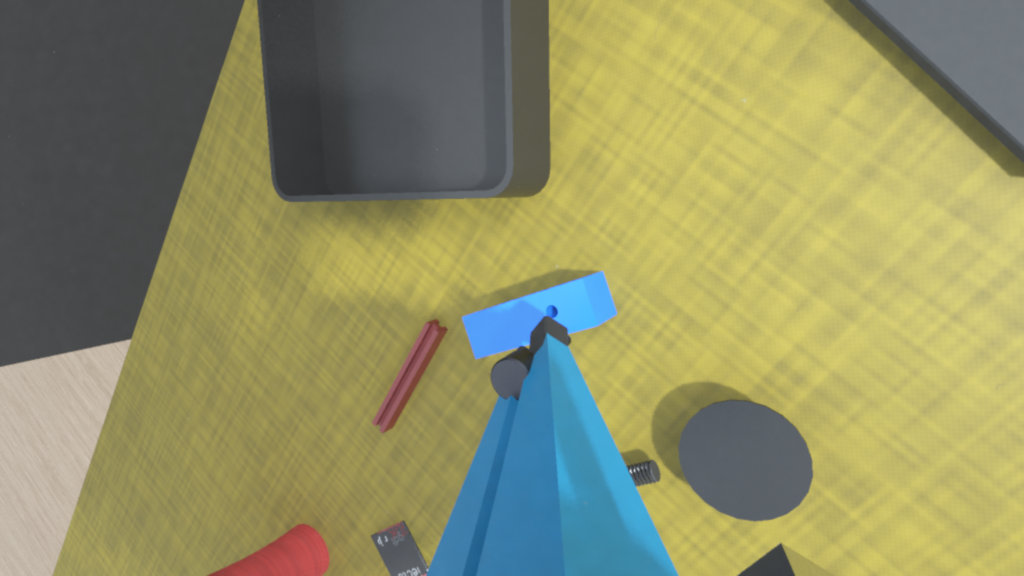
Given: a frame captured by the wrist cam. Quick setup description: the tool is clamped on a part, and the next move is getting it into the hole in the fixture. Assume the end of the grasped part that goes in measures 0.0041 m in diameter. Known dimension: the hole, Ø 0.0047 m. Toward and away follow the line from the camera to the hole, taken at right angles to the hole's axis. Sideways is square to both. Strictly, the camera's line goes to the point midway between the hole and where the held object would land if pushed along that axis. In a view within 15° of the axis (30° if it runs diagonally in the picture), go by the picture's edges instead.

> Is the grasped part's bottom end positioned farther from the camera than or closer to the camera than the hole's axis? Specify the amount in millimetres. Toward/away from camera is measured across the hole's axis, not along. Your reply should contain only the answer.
Closer, 0.9 mm

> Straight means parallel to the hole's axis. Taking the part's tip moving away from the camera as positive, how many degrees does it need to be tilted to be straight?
-3°

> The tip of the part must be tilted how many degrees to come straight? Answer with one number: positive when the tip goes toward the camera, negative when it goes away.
+3°

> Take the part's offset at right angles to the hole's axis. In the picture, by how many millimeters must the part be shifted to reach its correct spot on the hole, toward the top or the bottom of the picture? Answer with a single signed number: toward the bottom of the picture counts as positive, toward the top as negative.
-10.8 mm

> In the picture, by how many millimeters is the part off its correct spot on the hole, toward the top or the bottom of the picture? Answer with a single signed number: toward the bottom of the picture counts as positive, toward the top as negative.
+10.8 mm

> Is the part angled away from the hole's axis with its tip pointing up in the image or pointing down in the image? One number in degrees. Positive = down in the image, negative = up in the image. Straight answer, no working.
-2

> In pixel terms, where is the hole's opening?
[551, 311]

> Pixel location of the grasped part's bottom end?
[565, 339]

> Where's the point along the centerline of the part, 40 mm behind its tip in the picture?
[518, 373]

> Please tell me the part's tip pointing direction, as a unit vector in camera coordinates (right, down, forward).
[0.41, -0.15, 0.90]

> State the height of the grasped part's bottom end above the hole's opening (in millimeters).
2.0 mm

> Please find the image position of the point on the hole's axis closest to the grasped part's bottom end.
[549, 312]
